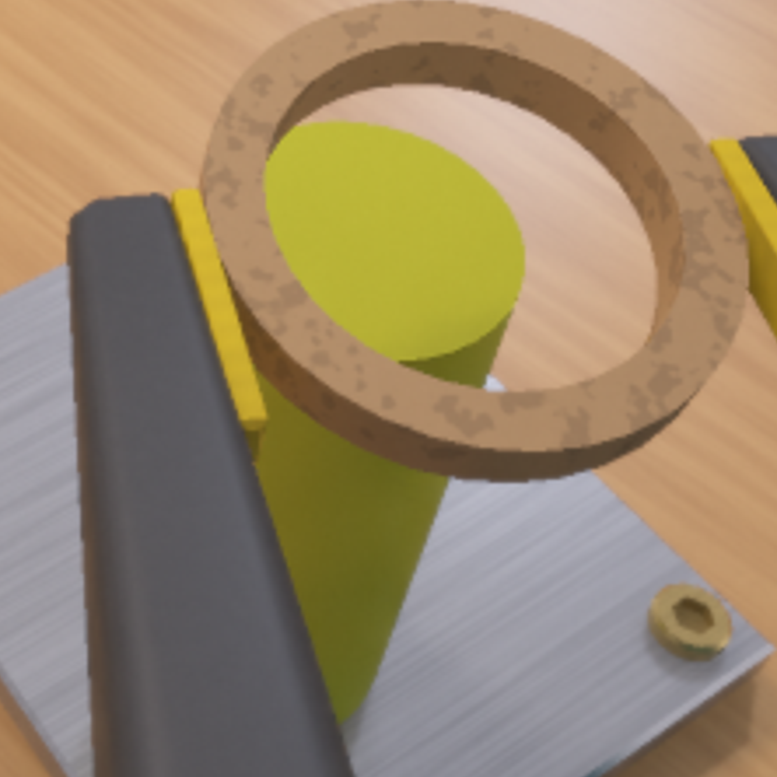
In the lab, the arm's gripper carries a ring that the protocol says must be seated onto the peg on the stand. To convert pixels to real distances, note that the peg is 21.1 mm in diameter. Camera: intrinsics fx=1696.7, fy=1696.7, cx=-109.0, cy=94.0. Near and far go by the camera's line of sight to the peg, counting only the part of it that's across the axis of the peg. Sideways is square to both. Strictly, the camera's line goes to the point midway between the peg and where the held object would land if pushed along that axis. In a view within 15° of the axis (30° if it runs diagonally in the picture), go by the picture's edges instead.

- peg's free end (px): [363, 233]
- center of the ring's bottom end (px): [451, 244]
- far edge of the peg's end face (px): [395, 128]
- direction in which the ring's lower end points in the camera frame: [0.00, 0.59, 0.81]
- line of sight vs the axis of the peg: 41.9°
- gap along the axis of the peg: 12.2 mm
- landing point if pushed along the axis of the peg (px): [411, 368]
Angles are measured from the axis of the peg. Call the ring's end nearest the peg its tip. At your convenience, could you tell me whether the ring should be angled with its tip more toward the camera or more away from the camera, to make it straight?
Toward
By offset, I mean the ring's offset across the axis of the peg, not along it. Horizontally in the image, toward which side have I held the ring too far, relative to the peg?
The right.
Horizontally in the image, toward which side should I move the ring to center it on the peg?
The left.
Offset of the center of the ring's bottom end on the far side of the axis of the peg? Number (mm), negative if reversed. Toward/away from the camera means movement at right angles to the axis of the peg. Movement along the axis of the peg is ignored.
-9.9
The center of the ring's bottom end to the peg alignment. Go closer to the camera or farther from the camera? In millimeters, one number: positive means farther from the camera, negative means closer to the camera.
9.9
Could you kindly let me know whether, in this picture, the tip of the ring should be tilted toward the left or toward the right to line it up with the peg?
The tip should be tilted toward the right.
